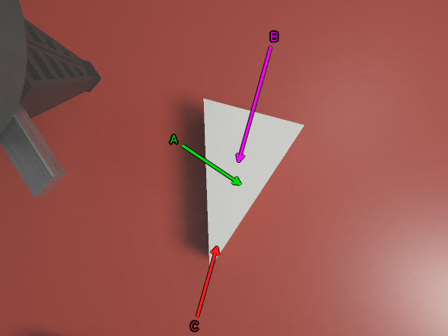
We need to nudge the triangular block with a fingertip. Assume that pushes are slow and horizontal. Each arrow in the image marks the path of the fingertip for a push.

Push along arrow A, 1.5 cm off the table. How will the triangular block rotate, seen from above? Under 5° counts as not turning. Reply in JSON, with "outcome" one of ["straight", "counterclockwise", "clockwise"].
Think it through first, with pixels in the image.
The push goes from [182, 145] to [239, 183].
In the image, it goes mostly right.
The center of mass is at [240, 165].
The push's line passes below the center of mass.
Pushing right, below the center of mass, turns it counterclockwise.
Answer: {"outcome": "counterclockwise"}
